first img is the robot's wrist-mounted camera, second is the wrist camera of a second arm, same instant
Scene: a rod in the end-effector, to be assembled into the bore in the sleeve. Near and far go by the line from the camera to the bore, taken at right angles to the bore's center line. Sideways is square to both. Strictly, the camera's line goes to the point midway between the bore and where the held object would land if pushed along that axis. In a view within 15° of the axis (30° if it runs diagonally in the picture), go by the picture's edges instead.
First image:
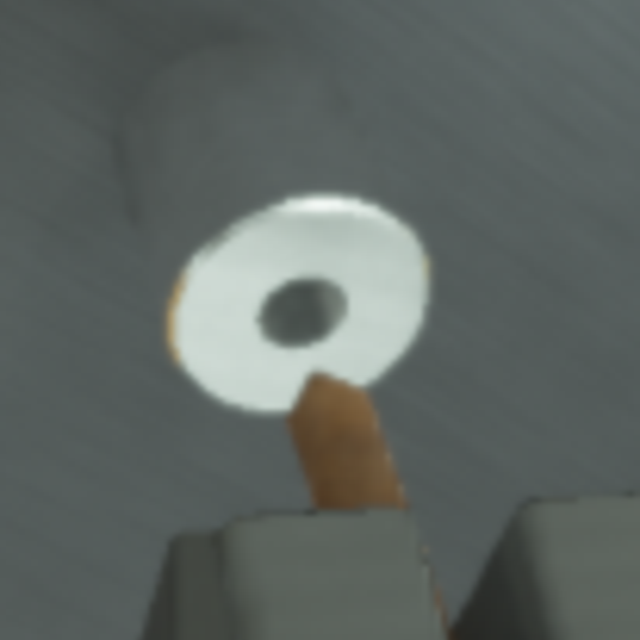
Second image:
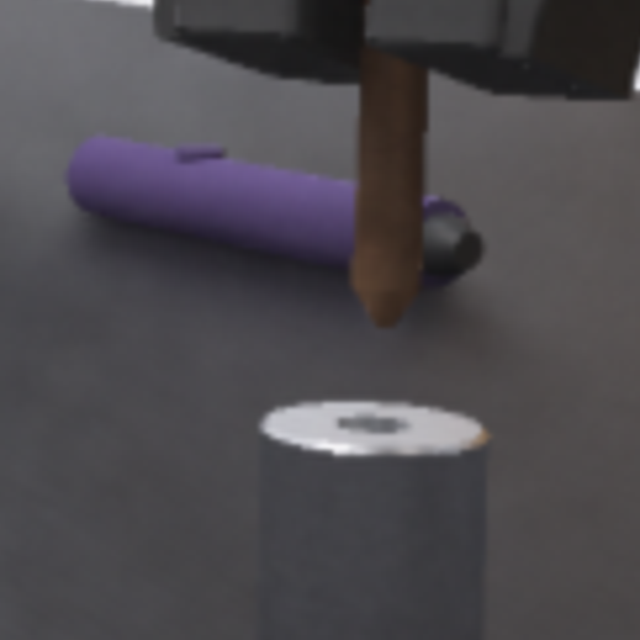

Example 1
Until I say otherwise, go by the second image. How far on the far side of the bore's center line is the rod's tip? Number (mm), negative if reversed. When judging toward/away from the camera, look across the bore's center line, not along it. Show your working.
The second image: tip at [384, 327], bore at [373, 424]
The first image: tip at [315, 376], bore at [302, 313]
Let g be the gap along the axis, d the offset away from the second image's camera, and s the offset to the right in the second image
s ≈ 0.6 mm
In the second image it looks 6.5 mm out along the axis: 0.98 g + 0.21 d = 6.5
In the first image it looks 3.4 mm out along the axis: 0.68 g + 0.73 d - 0.02 s = 3.4
Solving: g = 7.0 mm, d = -1.9 mm
So: -1.9
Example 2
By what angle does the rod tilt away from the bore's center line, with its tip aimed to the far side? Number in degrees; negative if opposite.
-3
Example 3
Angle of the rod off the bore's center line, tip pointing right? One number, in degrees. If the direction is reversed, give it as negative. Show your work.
Tip at [384, 327]
10 mm back along its center line: [390, 180]
If it were straight, that would be at [388, 181]
The difference has a component of 2.2 px right
At about 15.03 px/mm, that's 2.2 / 15.03 = 0.1 mm
Its tail end leans asin(0.1 / 10) = 1° that way, so its tip points left
So: -1
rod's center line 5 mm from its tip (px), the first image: [339, 443]
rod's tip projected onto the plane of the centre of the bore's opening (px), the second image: [382, 430]
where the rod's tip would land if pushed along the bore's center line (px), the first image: [283, 293]
